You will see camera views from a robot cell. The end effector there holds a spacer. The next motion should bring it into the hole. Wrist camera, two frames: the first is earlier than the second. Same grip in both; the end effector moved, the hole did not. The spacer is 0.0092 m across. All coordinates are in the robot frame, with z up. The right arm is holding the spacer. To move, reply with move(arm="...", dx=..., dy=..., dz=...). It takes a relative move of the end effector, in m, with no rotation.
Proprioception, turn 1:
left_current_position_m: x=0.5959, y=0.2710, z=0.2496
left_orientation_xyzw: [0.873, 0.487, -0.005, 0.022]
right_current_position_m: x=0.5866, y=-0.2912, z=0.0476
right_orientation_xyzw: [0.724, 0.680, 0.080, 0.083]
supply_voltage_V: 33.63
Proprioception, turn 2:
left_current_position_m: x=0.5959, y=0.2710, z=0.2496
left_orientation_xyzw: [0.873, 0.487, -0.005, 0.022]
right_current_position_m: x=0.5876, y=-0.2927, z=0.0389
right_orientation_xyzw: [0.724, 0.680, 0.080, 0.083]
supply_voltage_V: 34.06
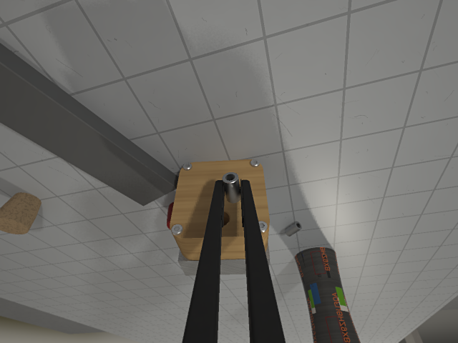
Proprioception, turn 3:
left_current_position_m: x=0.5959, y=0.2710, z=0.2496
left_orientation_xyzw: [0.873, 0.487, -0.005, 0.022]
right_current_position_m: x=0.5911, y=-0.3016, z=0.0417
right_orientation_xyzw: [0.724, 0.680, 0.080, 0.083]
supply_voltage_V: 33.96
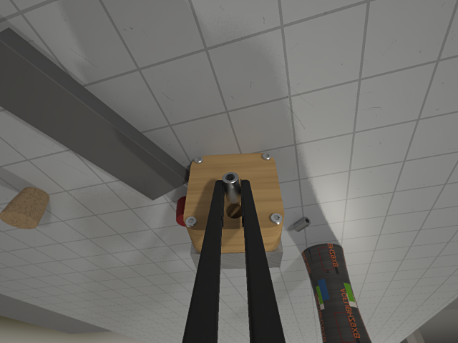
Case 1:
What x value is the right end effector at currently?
0.5911
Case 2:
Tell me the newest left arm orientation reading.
[0.873, 0.487, -0.005, 0.022]
